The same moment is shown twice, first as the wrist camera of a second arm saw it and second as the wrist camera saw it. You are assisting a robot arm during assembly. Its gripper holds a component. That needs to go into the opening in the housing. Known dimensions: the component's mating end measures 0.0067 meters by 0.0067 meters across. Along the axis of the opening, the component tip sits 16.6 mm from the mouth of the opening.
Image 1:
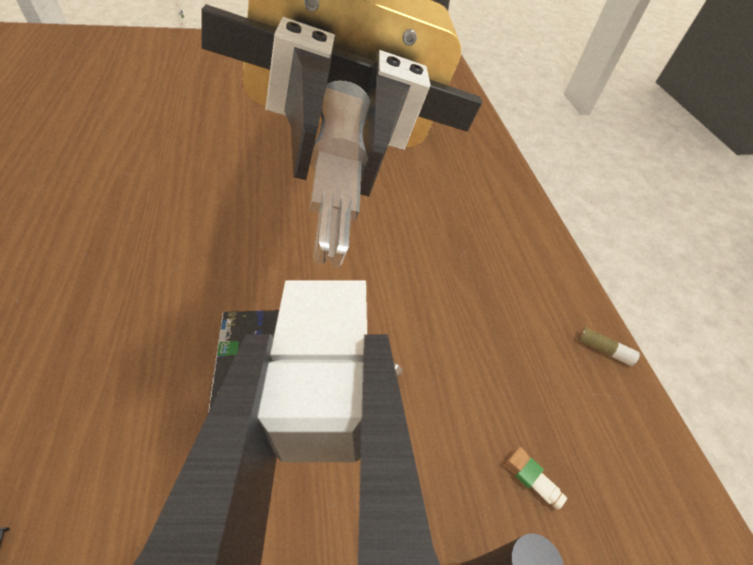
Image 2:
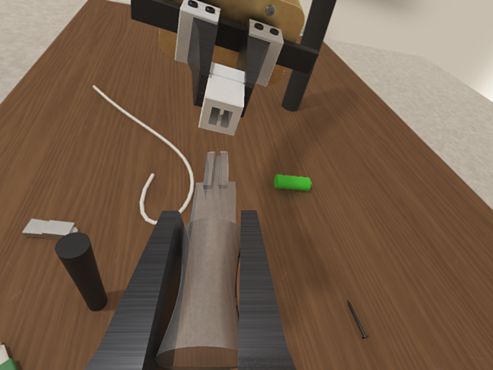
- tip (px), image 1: (330, 258)
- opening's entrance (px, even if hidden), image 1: (329, 304)
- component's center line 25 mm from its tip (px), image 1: (337, 182)
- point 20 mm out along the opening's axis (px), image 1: (336, 235)
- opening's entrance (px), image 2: (220, 117)
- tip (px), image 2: (218, 157)
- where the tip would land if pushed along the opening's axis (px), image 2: (221, 127)
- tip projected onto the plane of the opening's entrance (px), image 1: (323, 317)
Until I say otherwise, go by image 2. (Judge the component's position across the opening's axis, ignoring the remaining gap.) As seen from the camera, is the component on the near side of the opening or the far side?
far
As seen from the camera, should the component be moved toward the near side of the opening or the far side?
near
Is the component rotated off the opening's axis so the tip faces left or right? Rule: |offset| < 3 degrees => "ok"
ok
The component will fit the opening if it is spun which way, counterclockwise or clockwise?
clockwise
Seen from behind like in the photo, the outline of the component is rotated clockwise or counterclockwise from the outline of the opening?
counterclockwise
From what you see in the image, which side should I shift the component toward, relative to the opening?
The left
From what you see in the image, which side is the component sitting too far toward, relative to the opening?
The right
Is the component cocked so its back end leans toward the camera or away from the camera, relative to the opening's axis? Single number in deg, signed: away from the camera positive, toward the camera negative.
-7.8
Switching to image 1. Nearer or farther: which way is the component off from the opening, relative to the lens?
Farther
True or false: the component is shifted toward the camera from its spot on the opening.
False
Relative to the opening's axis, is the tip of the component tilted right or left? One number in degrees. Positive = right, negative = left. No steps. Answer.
0.7
